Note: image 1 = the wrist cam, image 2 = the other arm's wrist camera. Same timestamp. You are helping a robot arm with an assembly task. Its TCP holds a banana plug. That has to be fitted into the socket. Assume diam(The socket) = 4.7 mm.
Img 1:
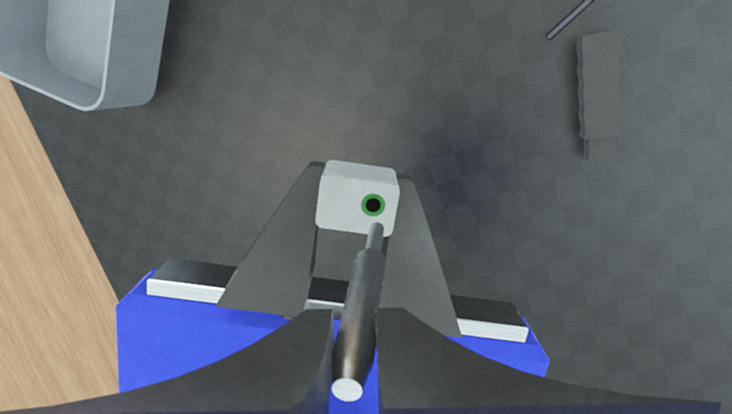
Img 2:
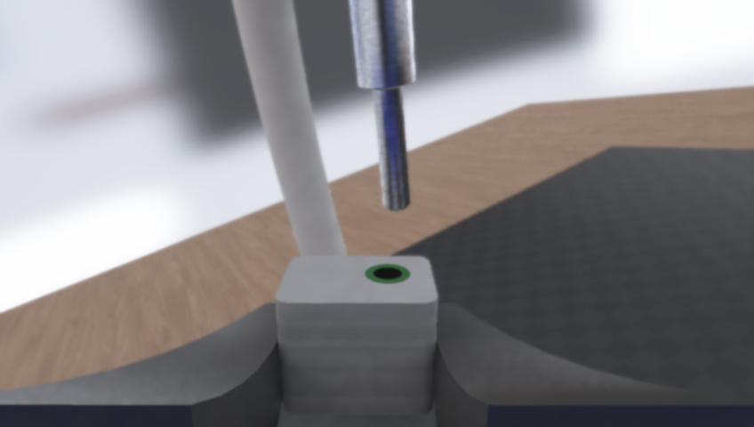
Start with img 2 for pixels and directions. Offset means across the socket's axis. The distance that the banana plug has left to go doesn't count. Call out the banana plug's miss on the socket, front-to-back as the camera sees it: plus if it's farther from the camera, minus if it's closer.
-2.2 mm
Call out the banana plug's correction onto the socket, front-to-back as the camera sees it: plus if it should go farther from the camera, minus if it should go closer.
+2.2 mm
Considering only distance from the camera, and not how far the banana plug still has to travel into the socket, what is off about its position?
It is too close to the camera
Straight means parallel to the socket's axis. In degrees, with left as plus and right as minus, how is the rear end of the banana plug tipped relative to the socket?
+5°
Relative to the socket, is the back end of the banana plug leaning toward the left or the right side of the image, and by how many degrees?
Toward the left side, 5 degrees
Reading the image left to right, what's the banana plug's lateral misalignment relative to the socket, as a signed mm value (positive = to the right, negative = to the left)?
+1.3 mm
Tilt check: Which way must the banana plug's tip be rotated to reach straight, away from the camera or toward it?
The tip must be rotated 7° toward the camera.
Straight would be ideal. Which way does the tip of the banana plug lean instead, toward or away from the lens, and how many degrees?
Away from the lens, 7°
